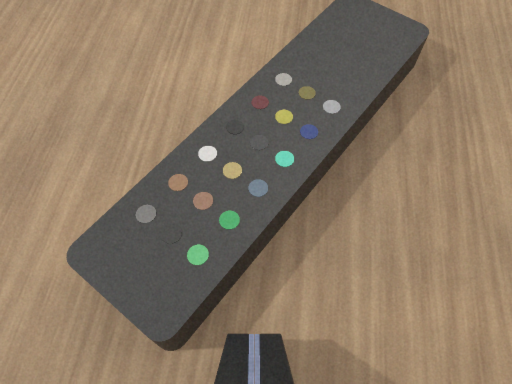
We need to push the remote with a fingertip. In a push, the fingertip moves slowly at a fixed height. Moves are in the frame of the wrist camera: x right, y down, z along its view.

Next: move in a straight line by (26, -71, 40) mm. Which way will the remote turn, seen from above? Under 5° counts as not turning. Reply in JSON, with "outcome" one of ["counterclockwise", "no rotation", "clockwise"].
{"outcome": "no rotation"}

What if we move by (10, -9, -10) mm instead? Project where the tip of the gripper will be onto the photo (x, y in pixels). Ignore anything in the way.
(289, 337)

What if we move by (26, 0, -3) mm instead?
(339, 358)
